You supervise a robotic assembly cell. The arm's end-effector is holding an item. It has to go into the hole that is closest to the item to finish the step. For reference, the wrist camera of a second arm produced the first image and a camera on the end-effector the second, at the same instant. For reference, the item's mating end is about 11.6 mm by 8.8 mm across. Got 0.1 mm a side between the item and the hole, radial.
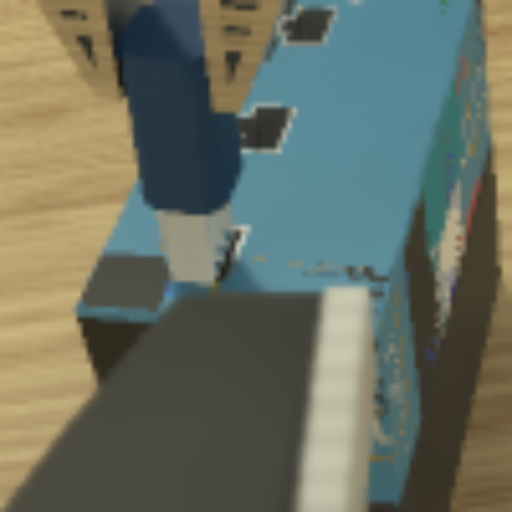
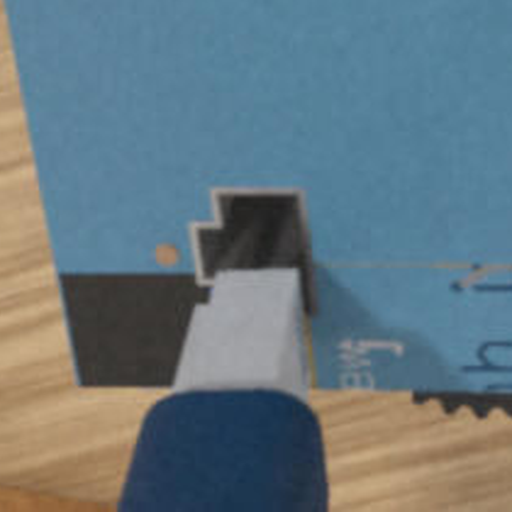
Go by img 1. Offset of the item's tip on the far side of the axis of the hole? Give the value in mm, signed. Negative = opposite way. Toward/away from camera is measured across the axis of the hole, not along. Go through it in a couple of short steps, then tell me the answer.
Img 1: tip at (203, 257), hole at (214, 251)
Img 2: tip at (265, 324), hole at (265, 253)
Let g be the gap along the axis, d the offset away from img 1's camera, and s the offset to the right in img 1
s ≈ -1.9 mm
In img 1 it looks -0.5 mm out along the axis: 0.76 g + 0.65 d = -0.5
In img 2 it looks 5.5 mm out along the axis: 0.62 g - 0.54 d - 0.56 s = 5.5
Solving: g = 3.2 mm, d = -4.5 mm
Answer: -4.5

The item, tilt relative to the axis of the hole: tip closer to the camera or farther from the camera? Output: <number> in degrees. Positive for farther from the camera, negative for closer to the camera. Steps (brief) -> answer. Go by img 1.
If it were straight, the item would be seen about 50° from end-on
It's seen about 47° from end-on
Its back end leans 50 - 47 = 3° closer to the camera, so its tip points farther from the camera
Answer: 3

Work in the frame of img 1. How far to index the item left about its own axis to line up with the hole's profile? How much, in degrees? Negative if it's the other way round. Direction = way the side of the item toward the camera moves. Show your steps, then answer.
Across its tip, its midline runs from (176, 253) to (230, 260)
Matched to the hole, that would run from (176, 253) to (230, 260)
So it's rolled about 0°
Answer: 0

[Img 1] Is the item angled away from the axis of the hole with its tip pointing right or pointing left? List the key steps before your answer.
Tip at (203, 257)
30 mm back along its center line: (182, 103)
If it were straight, that would be at (169, 99)
The difference has a component of 11.7 px right
At about 7.03 px/mm, that's 11.7 / 7.03 = 1.7 mm
Its back end leans asin(1.7 / 30) = 3° that way, so its tip points left
Answer: left
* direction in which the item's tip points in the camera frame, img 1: [-0.04, 0.72, 0.69]
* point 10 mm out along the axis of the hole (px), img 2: (238, 331)
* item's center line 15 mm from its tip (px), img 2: (237, 459)
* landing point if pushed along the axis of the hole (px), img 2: (273, 300)
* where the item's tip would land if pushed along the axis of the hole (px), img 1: (206, 272)

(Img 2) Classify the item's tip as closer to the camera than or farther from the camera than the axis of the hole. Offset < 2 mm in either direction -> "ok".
farther

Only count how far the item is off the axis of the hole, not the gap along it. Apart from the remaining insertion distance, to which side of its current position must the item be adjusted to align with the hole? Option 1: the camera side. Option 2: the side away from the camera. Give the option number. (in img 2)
1

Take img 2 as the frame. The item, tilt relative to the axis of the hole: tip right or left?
left

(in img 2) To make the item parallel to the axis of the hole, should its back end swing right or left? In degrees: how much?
left, 4°
